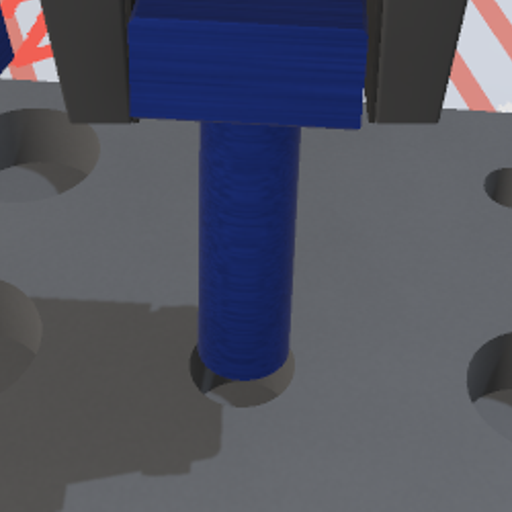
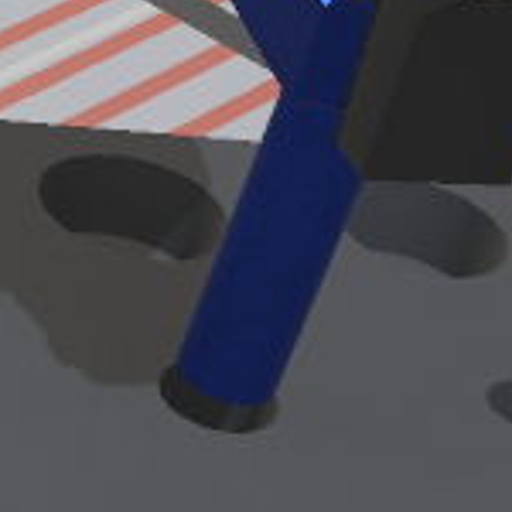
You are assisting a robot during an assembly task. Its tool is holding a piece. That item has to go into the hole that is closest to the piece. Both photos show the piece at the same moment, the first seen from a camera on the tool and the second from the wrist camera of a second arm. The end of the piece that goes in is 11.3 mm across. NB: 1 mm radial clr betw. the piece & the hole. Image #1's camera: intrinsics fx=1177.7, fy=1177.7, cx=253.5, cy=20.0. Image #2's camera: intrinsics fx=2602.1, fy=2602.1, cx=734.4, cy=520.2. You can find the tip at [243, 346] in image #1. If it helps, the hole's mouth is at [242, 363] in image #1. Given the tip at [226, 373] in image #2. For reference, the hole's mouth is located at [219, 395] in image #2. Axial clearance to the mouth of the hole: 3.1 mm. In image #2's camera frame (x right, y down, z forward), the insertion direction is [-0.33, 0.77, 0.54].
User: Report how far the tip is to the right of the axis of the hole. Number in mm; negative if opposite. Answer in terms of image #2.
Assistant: 0

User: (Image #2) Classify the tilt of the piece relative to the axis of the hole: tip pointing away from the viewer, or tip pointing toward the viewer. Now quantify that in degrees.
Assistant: toward, 2 degrees

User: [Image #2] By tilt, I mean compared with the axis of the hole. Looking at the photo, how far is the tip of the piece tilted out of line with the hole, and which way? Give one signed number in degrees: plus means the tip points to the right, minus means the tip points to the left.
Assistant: -5°

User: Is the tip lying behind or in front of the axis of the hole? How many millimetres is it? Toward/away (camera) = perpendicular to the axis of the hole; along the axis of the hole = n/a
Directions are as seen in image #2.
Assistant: 0 mm
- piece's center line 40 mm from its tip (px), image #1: [252, 64]
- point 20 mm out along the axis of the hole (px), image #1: [243, 246]
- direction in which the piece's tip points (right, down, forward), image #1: [-0.03, 0.89, 0.46]
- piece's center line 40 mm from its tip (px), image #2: [355, 56]
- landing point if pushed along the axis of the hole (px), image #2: [219, 396]
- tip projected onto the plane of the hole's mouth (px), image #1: [243, 363]
